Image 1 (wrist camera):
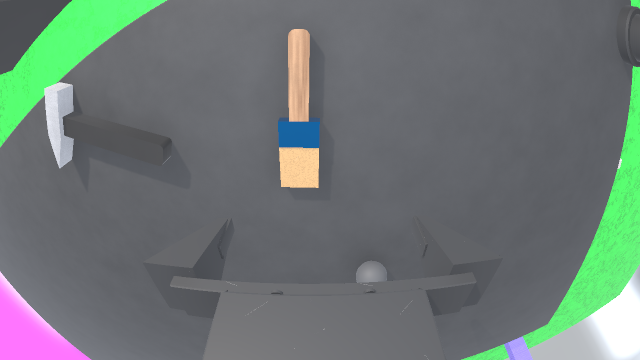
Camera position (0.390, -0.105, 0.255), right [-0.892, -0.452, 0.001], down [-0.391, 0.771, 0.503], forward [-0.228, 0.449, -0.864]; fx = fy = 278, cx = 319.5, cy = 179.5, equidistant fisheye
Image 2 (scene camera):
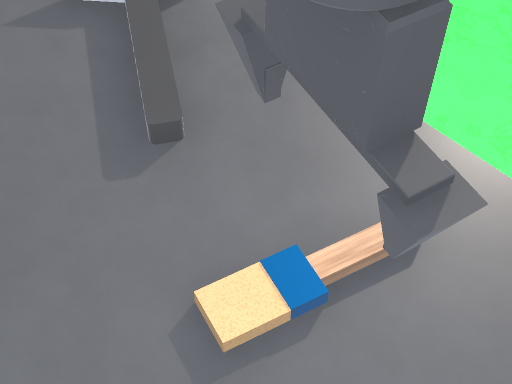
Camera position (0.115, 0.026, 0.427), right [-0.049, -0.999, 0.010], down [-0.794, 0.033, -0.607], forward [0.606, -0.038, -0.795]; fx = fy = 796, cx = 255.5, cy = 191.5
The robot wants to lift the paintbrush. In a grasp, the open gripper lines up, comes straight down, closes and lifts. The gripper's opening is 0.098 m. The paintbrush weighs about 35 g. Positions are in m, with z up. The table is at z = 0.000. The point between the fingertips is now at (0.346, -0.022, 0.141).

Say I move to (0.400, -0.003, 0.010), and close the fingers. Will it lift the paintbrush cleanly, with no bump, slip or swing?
No.
